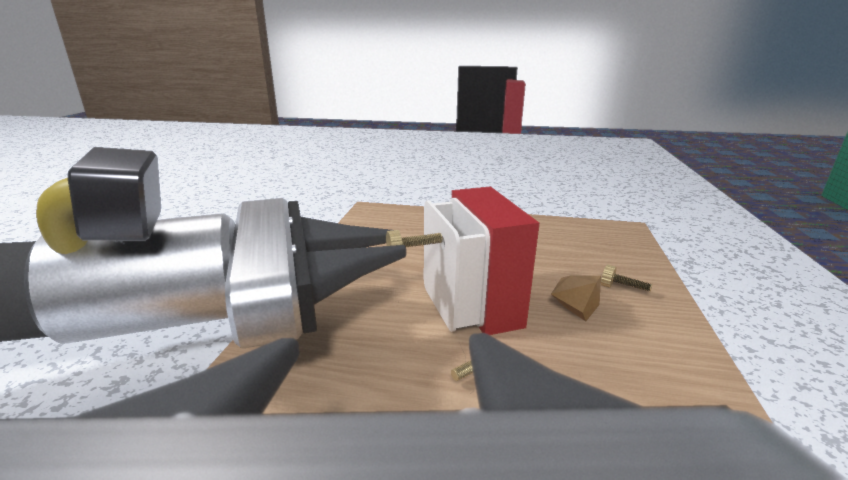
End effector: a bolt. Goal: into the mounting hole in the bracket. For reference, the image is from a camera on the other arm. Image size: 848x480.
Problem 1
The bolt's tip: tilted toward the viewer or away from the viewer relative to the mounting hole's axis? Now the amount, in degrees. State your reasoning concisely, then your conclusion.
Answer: If it were straight, the bolt would be seen about 72° from end-on
It's seen about 72° from end-on
Its tail end leans 72 - 72 = 0°
Final answer: 0°

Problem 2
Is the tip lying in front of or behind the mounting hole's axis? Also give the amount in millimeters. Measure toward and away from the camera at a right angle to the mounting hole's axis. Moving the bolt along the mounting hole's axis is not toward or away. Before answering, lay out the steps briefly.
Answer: Tip at [440, 237], mounting hole at [442, 243]
Gap along the axis ≈ 0.1 mm
Pushed straight in, it lands at [441, 237]
Its miss has a component of 1.0 px away from the viewer
Scale that way ≈ 0.56 px/mm
Offset = 1.0 / 0.56 = 1.8 mm
Final answer: behind, 1.8 mm

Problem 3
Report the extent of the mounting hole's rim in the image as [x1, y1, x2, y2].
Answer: [440, 236, 445, 249]

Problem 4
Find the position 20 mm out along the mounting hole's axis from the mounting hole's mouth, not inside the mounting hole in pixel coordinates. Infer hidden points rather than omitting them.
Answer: [407, 247]

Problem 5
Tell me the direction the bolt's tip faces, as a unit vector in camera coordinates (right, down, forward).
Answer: [0.96, -0.12, 0.27]
